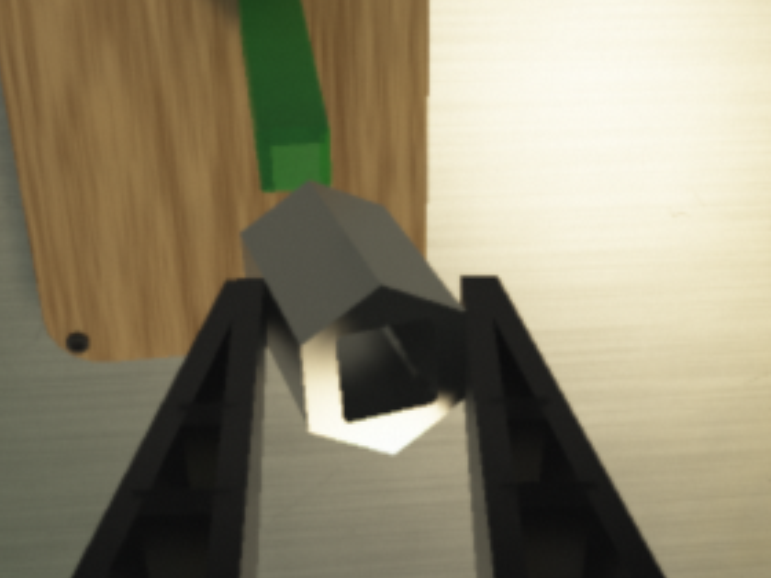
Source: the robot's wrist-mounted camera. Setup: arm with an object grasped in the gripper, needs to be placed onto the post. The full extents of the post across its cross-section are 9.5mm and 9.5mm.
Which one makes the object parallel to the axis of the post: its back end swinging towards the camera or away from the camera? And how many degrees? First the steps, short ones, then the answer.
Leading end at (315, 256)
20 mm back along its center line: (367, 339)
If it were straight, that would be at (335, 364)
The difference has a component of 16.9 px towards the camera
At about 7.9 px/mm, that's 16.9 / 7.9 = 2.1 mm
Its back end leans asin(2.1 / 20) = 6° that way, so its leading end points away from the camera
Final answer: away, 6 degrees

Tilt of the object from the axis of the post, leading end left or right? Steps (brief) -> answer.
Leading end at (315, 256)
20 mm back along its center line: (367, 339)
If it were straight, that would be at (335, 364)
The difference has a component of 36.3 px right
At about 9.96 px/mm, that's 36.3 / 9.96 = 3.6 mm
Its back end leans asin(3.6 / 20) = 10° that way, so its leading end points left
Final answer: left

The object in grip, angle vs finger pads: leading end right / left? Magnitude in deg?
left, 16 degrees

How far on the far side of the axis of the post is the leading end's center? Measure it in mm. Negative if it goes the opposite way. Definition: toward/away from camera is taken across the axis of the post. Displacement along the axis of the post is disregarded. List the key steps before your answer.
Leading end at (315, 256), post at (296, 165)
Gap along the axis ≈ 30.5 mm
Pushed straight on, it lands at (292, 127)
Its miss has a component of 38.4 px towards the camera
Scale that way ≈ 6.8 px/mm
Offset = 38.4 / 6.8 = 5.6 mm
Final answer: -5.6

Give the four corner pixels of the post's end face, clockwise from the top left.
(264, 141), (325, 137), (326, 189), (267, 193)

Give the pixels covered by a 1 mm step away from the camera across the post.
6.7

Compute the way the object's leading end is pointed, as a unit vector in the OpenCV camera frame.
[-0.31, -0.45, 0.84]

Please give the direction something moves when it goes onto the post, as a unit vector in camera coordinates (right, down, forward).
[-0.15, -0.58, 0.80]

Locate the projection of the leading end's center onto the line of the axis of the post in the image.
(319, 298)

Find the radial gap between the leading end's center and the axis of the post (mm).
5.7 mm
